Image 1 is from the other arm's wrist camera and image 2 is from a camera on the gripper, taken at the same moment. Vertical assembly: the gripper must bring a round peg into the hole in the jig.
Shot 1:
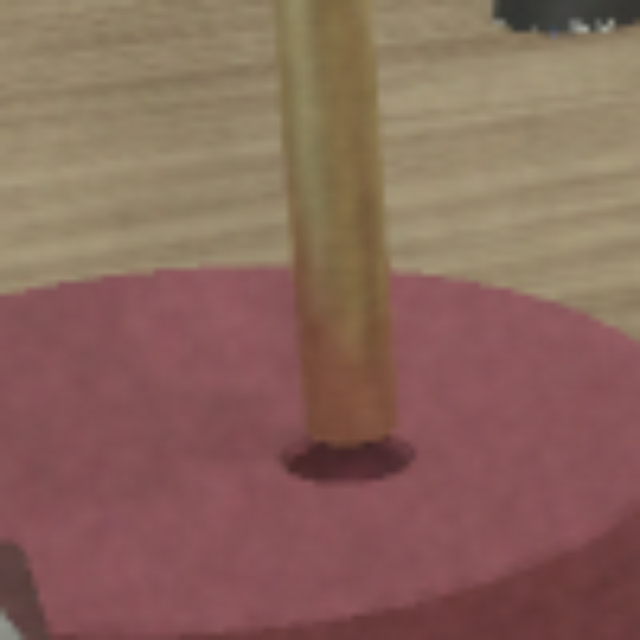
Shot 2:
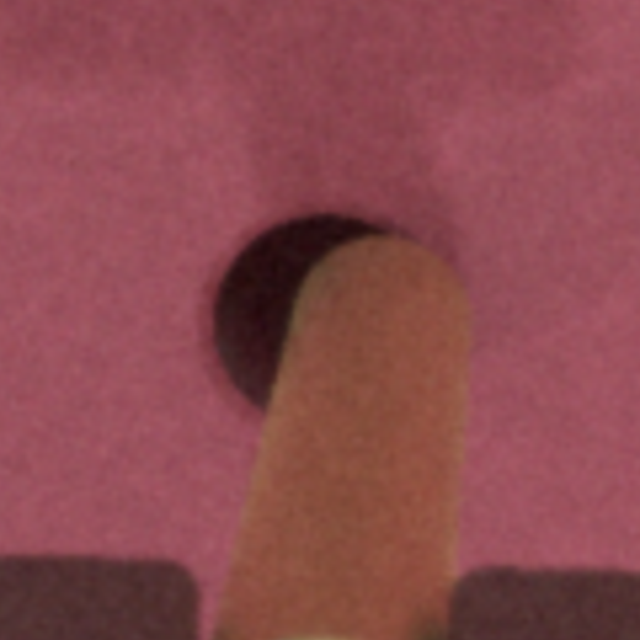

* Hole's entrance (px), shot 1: (347, 456)
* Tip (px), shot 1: (352, 429)
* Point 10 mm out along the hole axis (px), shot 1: (342, 358)
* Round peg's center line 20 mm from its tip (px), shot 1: (338, 233)
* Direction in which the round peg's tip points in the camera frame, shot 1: [0.10, 0.91, 0.40]
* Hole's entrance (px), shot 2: (325, 326)
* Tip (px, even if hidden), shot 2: (383, 321)
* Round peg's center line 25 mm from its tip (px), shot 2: (363, 447)
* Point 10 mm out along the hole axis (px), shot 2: (324, 374)
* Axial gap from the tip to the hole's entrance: 1.6 mm
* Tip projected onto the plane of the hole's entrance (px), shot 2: (383, 314)
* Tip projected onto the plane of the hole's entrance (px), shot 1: (352, 444)
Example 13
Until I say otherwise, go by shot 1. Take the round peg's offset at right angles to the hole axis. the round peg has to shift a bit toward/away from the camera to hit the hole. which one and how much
toward, 3.0 mm
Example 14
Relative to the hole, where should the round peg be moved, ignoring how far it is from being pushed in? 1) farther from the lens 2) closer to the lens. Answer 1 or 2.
2
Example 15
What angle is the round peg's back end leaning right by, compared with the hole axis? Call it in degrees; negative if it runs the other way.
-1
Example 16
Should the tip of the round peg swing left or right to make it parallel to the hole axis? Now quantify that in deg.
1 deg left
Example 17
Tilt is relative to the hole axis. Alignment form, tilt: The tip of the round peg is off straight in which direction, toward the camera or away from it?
The tip is off straight by 2° away from the camera.
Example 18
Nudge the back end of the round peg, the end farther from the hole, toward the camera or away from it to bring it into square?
Away from it
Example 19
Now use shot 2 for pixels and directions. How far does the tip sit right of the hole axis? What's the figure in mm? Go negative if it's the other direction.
3.0
